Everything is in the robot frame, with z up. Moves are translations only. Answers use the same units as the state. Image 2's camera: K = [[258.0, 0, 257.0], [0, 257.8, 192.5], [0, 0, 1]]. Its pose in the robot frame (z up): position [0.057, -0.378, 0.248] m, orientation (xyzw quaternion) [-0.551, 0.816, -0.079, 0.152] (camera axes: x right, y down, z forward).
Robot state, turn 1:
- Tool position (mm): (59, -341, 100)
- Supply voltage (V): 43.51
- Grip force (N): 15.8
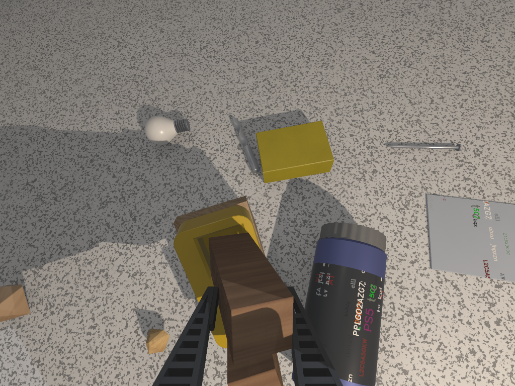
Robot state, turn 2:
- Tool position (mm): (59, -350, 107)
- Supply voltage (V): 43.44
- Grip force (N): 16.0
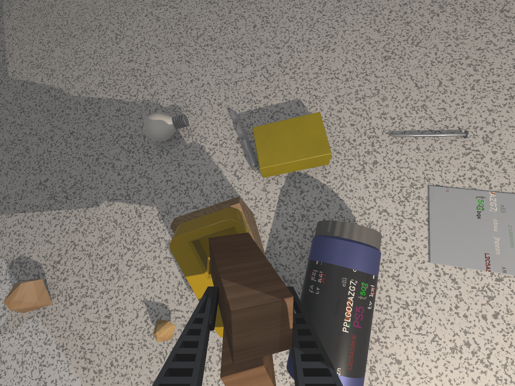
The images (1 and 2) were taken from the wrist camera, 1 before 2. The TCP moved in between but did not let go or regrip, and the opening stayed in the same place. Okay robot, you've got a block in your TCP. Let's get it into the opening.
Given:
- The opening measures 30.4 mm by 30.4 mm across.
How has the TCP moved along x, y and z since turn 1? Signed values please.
(0, -9, 7)
